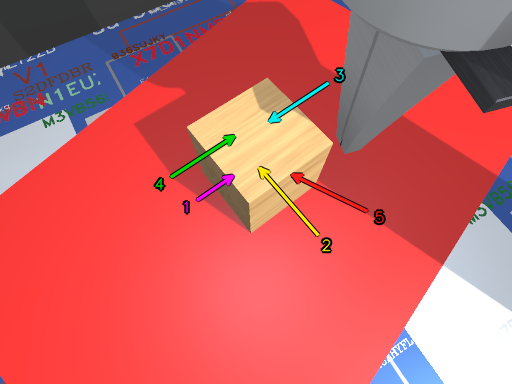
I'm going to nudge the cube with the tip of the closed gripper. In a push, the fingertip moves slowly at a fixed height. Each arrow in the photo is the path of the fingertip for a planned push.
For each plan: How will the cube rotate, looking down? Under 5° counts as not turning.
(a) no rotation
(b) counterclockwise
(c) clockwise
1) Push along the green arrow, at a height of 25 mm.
c
